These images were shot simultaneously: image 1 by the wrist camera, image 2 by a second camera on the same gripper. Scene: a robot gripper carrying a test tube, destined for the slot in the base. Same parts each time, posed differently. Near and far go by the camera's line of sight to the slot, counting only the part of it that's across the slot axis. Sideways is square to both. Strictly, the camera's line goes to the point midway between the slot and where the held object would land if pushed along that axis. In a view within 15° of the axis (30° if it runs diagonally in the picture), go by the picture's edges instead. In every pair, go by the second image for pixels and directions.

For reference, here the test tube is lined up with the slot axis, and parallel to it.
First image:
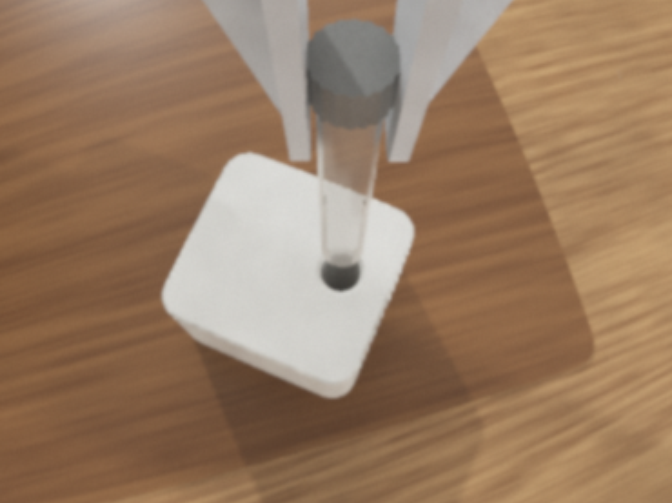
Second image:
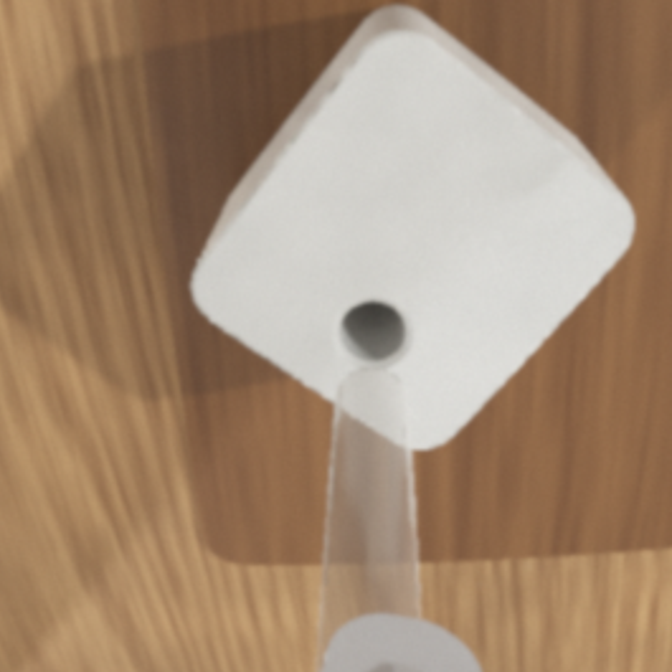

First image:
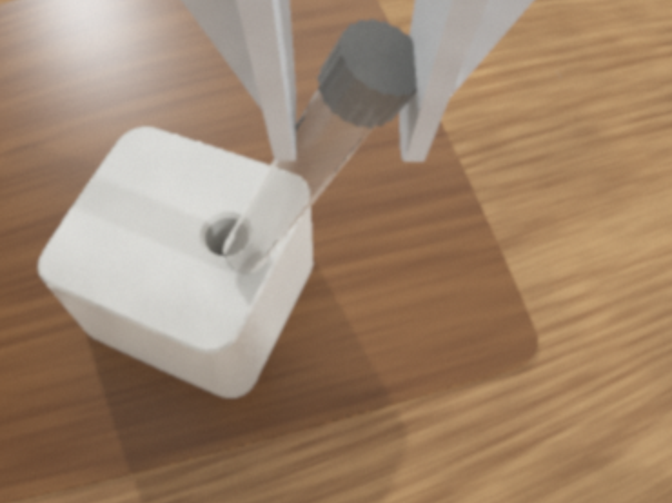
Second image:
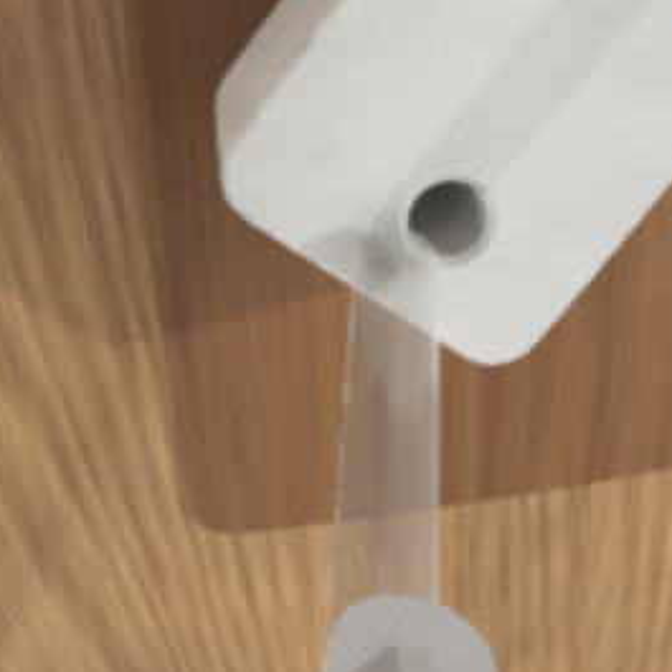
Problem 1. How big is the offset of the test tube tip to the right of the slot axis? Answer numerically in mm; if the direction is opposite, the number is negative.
-9.8
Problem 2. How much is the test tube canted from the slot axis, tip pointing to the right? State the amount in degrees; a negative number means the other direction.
19
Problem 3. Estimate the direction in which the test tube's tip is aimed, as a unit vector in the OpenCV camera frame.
[0.03, -0.68, 0.73]
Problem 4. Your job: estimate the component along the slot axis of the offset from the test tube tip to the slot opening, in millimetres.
2.2

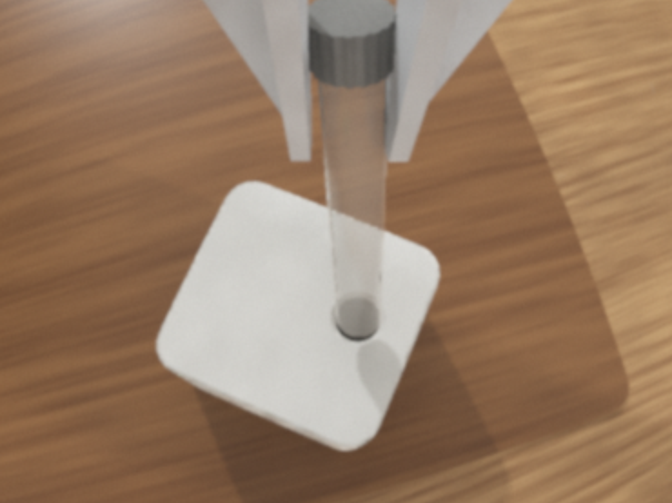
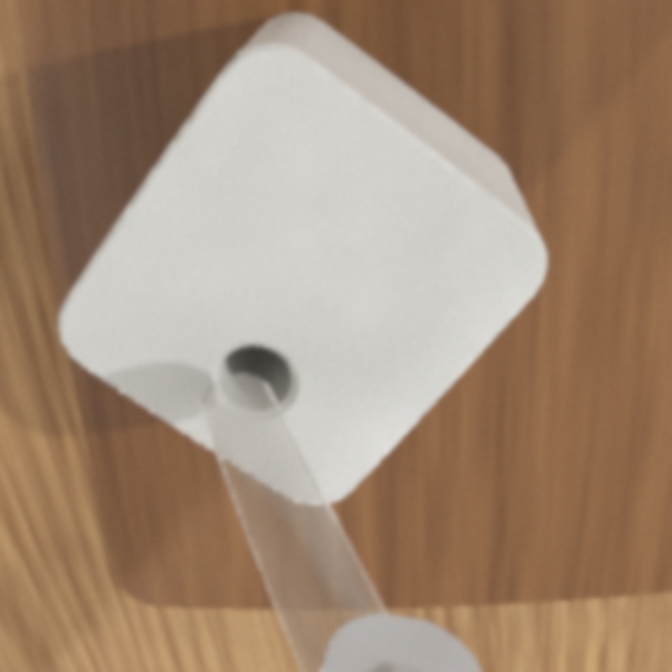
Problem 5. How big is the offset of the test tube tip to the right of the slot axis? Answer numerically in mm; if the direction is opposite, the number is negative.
-2.1
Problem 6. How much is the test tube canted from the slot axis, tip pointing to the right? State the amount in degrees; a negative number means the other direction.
-20
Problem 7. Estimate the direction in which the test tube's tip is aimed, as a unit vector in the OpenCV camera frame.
[-0.36, -0.39, 0.85]
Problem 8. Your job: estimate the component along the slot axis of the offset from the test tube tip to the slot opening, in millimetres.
8.0
